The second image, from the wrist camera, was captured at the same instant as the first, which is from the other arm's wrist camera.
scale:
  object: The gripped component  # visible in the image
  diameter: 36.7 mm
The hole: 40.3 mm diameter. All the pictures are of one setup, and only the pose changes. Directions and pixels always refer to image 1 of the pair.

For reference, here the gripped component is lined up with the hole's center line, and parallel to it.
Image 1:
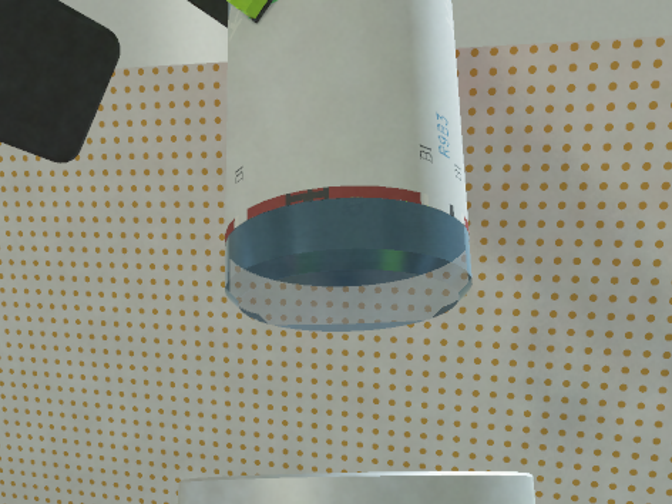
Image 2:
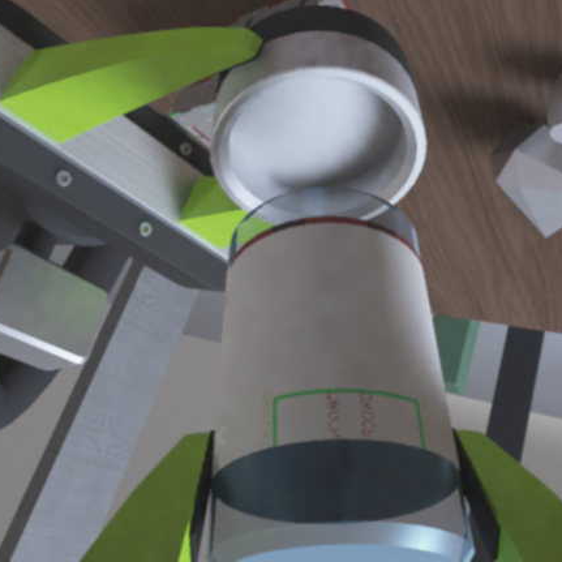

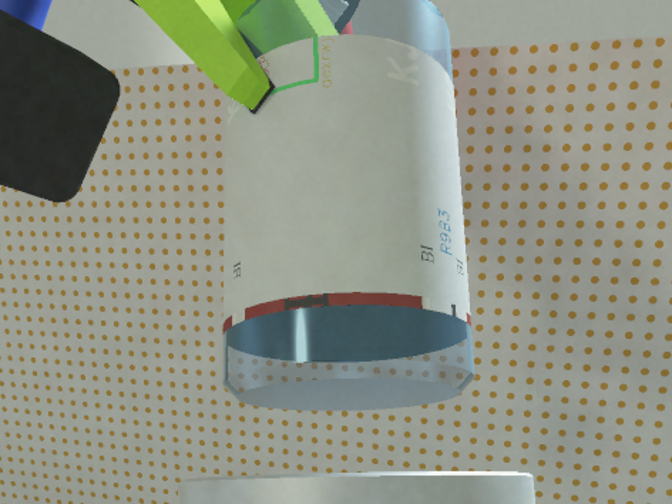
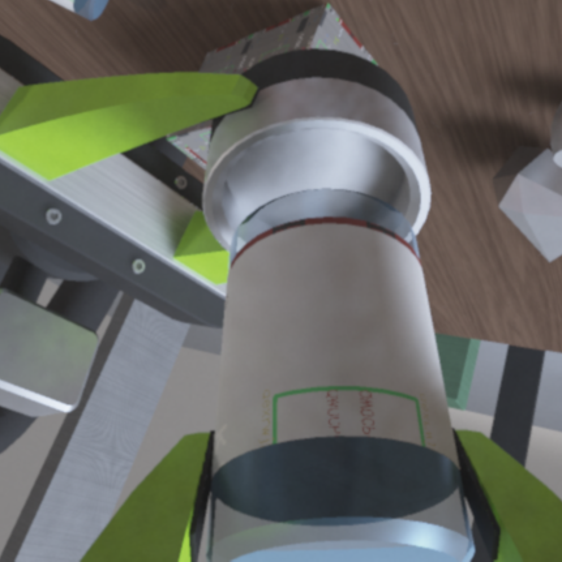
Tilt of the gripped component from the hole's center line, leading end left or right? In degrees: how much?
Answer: 0.0 degrees
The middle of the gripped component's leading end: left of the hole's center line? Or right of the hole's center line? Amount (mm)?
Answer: 0.4 mm left
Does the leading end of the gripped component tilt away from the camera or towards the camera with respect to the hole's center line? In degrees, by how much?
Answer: 0.0 degrees
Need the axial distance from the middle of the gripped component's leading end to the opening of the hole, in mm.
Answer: 11.7

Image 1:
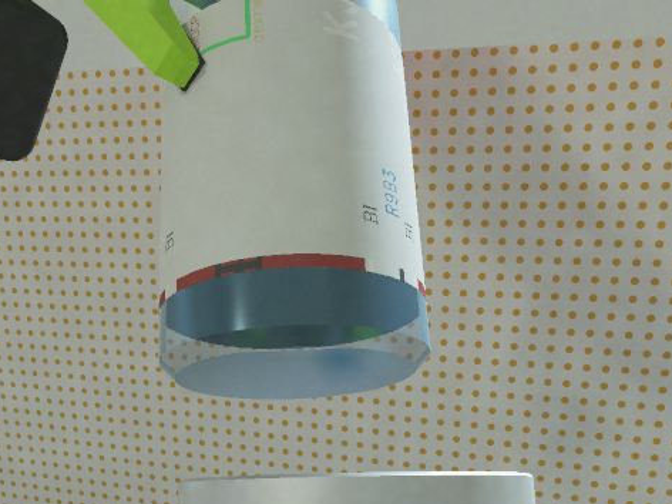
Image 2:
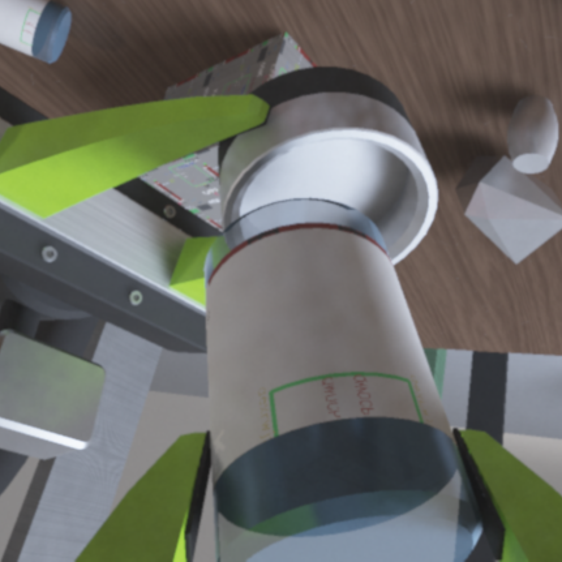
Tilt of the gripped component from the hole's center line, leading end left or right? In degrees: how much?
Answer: 1.8 degrees right
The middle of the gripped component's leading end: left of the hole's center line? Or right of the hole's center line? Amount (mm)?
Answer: 7.6 mm left
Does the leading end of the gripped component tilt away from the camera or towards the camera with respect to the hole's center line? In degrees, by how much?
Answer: 2.1 degrees towards
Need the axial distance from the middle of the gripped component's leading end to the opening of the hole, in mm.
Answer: 13.4

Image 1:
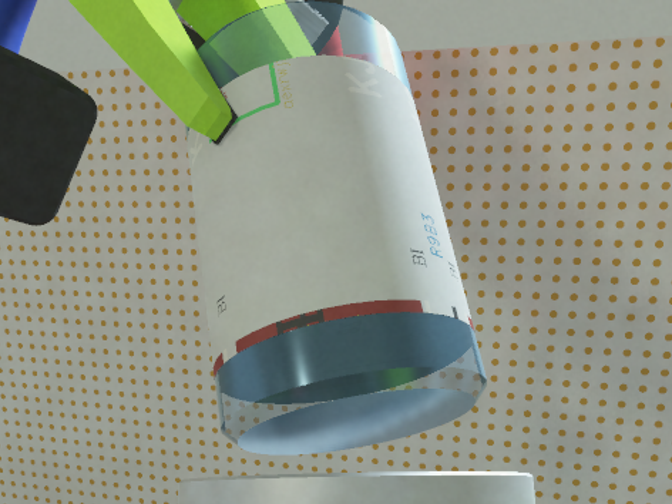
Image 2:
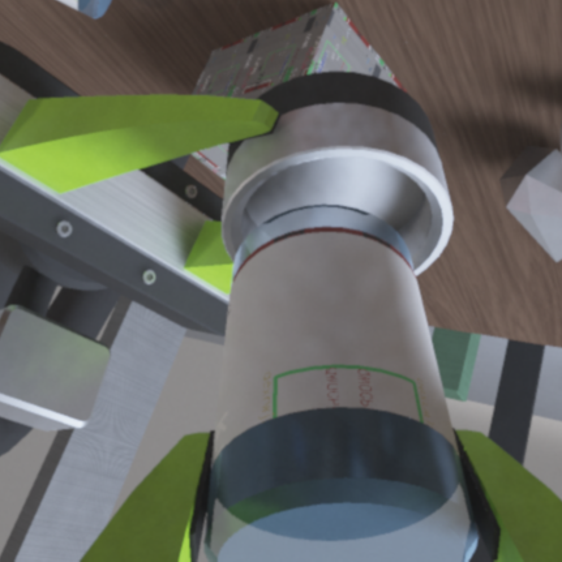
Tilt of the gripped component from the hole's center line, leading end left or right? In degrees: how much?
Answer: 8.7 degrees right
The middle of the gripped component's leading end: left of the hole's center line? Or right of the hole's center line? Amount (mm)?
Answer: 0.7 mm right
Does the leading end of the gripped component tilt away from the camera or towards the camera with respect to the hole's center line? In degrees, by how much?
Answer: 6.4 degrees towards
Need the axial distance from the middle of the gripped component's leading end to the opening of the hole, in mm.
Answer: 6.8
